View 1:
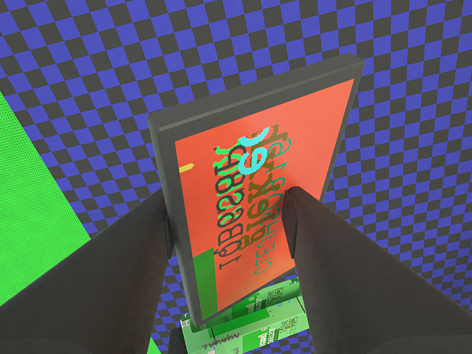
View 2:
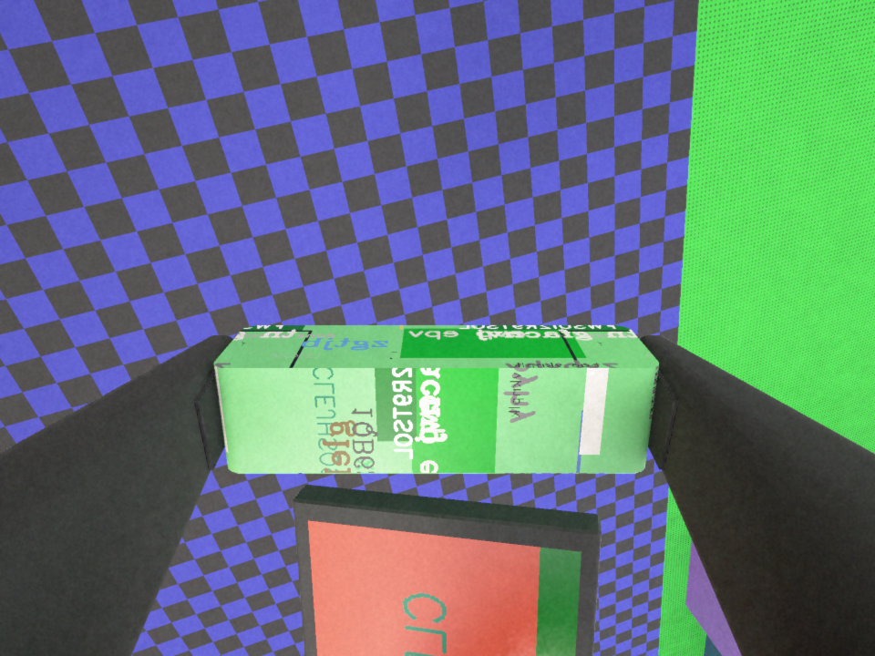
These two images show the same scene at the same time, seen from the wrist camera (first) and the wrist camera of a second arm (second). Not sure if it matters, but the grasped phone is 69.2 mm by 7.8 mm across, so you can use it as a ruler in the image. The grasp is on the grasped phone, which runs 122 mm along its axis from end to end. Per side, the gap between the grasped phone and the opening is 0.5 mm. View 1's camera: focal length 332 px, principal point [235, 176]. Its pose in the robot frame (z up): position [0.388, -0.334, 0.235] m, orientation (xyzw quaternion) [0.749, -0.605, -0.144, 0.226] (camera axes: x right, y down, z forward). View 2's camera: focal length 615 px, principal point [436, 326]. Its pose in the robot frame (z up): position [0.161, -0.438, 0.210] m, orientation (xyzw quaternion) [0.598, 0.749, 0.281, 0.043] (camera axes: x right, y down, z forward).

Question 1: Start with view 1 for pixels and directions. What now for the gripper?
Swing the grasped phone's rear end 5° away from the camera, pivoting on its tip. Roll it 12° clockwise, as seen from its rear end. Then guide it straight in.
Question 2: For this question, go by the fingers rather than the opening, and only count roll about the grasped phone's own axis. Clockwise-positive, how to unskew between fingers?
+31°
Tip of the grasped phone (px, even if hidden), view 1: [250, 288]
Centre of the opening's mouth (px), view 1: [250, 305]
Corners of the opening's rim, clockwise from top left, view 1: [188, 318], [301, 280], [308, 293], [192, 333]
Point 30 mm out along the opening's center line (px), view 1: [250, 275]
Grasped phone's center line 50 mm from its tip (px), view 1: [255, 234]
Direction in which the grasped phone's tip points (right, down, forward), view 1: [-0.01, 0.70, 0.71]
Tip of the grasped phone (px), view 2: [441, 506]
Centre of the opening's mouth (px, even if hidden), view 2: [442, 436]
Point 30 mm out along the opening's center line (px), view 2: [441, 549]
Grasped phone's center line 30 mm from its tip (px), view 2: [442, 619]
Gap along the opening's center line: 17.9 mm
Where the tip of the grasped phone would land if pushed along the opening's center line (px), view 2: [442, 435]
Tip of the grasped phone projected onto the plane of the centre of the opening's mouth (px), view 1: [250, 305]
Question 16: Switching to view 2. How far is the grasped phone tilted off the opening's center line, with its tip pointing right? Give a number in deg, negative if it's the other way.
-1
